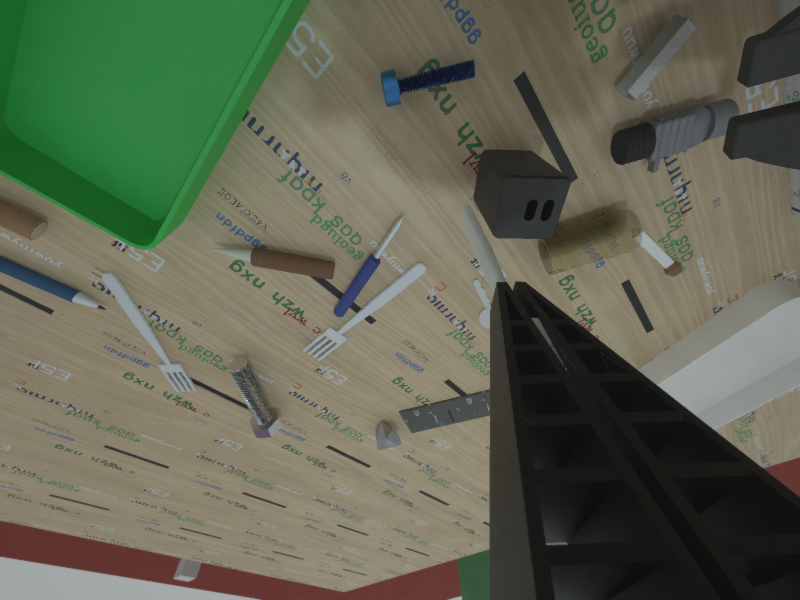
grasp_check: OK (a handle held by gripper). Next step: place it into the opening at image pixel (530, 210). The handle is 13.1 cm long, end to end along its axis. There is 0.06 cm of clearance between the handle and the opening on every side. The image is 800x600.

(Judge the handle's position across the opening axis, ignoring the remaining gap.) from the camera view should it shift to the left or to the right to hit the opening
to the right

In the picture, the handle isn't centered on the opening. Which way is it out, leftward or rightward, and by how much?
Leftward, 33.6 mm

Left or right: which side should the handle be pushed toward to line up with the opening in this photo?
right
